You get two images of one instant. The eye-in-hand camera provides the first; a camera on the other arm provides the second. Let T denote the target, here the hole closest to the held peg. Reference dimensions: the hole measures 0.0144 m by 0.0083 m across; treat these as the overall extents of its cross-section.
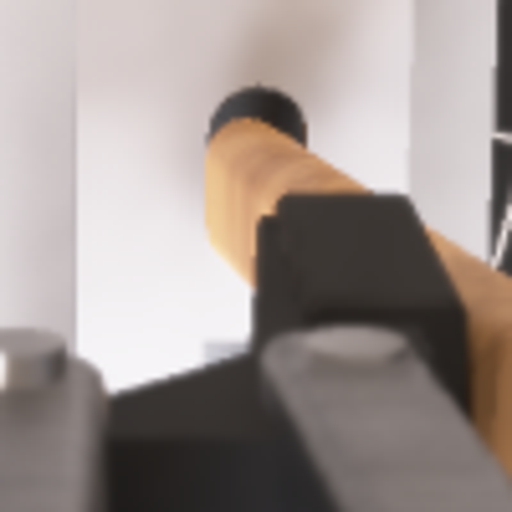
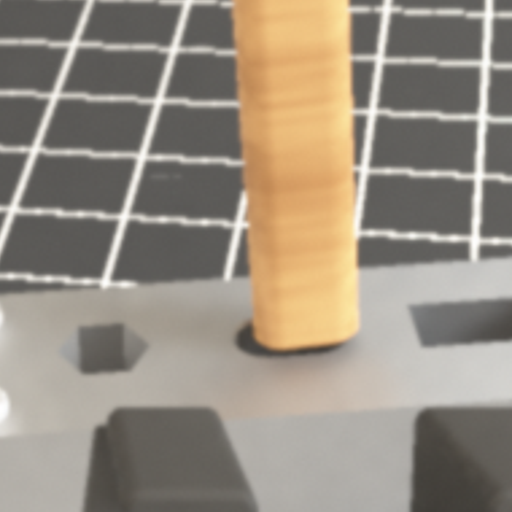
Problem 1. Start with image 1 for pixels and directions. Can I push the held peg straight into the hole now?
No. Tilt the held peg's back end 5° left and 3° down in the image, pivoting on its tip. Shift the held peg 1.3 mm right and 2.1 mm up in the image. Then slide it straight in.
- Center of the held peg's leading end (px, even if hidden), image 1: (244, 190)
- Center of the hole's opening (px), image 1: (257, 167)
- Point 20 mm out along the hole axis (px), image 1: (276, 212)
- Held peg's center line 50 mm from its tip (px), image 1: (360, 286)
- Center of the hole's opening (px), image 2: (289, 335)
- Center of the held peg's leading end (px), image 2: (306, 335)
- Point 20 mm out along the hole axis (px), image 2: (293, 208)
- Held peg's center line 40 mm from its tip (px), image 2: (292, 54)
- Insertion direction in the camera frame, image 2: [0.06, 0.76, 0.64]
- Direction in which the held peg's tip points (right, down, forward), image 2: [0.12, 0.81, 0.57]
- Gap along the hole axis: 0.7 mm
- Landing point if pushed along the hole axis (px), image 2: (306, 339)
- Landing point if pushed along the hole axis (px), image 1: (243, 189)
